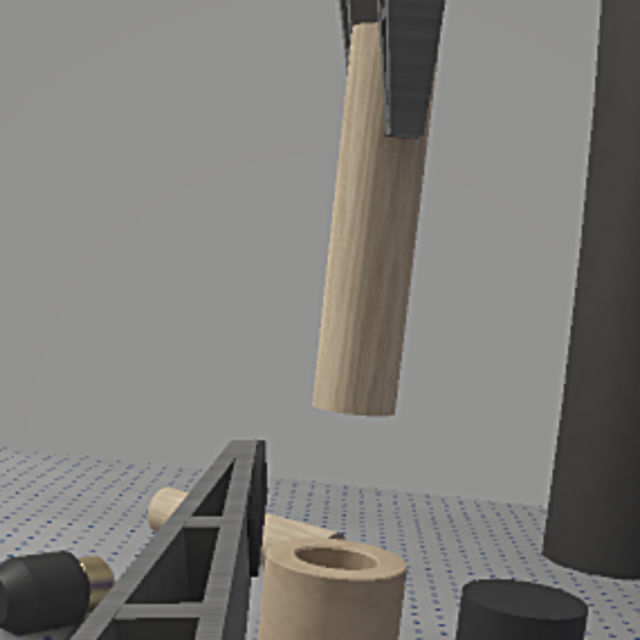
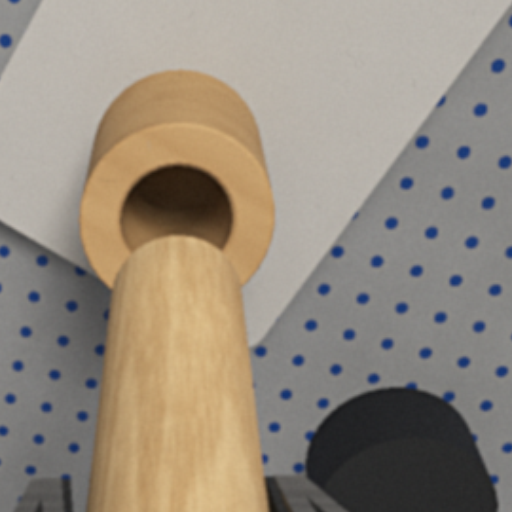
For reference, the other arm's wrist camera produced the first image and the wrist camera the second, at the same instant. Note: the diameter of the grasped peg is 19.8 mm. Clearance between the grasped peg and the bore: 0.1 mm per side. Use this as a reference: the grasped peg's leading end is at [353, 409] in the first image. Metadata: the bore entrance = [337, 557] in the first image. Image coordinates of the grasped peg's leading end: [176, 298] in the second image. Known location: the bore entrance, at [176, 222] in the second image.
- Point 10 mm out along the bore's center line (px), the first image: [341, 517]
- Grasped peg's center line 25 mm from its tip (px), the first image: [365, 303]
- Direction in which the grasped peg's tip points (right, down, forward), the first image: [-0.11, 0.98, 0.18]
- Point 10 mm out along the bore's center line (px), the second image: [176, 240]
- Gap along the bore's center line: 36.6 mm
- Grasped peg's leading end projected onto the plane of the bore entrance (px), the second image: [176, 222]
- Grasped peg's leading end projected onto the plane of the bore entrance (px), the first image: [337, 557]
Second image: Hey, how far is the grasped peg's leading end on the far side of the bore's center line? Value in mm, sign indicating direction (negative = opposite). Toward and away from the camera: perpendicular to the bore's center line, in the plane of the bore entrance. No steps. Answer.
0.0
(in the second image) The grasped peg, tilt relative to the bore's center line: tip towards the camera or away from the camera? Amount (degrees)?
0 degrees
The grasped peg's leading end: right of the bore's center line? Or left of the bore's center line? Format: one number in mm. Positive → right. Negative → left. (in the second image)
0.0
